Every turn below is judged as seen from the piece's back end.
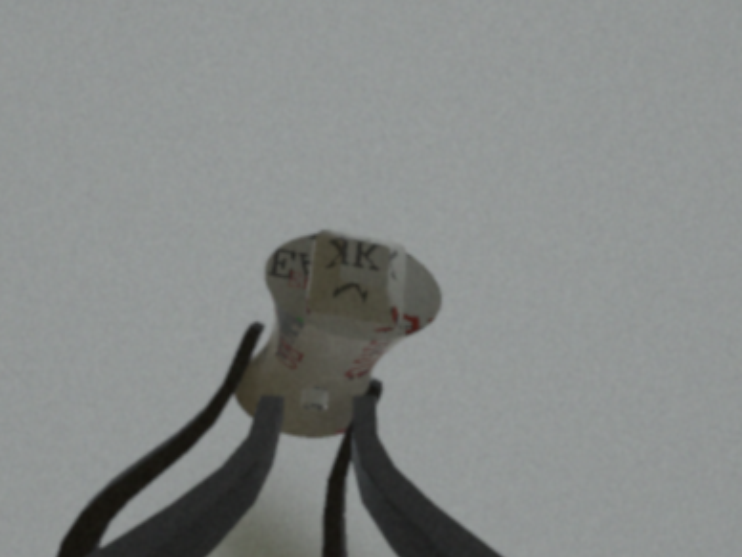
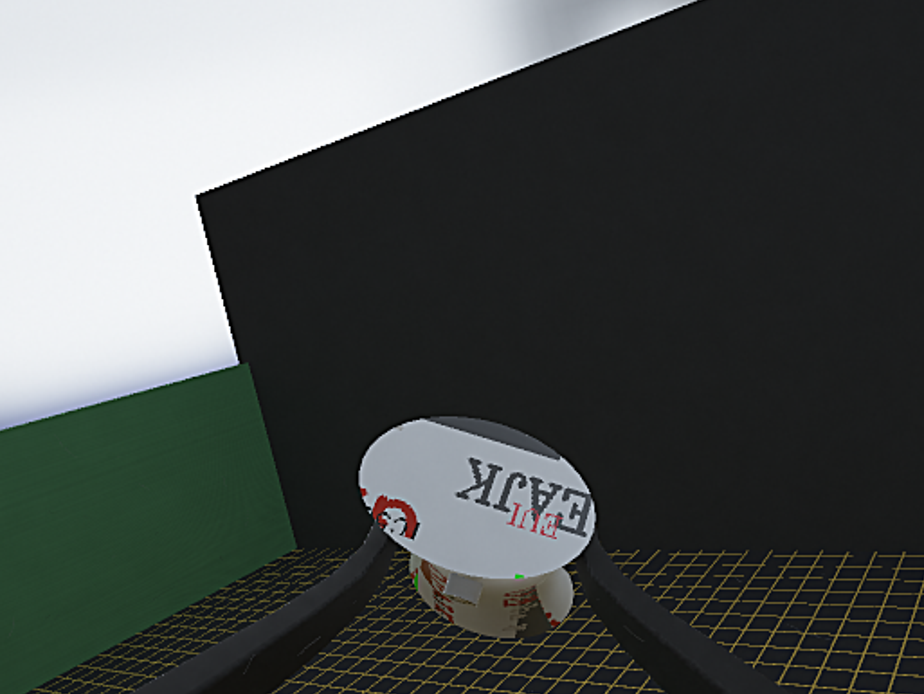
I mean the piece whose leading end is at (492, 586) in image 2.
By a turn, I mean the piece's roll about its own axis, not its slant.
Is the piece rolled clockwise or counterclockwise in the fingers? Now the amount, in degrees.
clockwise, 17.8°
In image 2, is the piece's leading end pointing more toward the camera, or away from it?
away
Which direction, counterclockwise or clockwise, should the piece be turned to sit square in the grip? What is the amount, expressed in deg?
counterclockwise, 17.8°
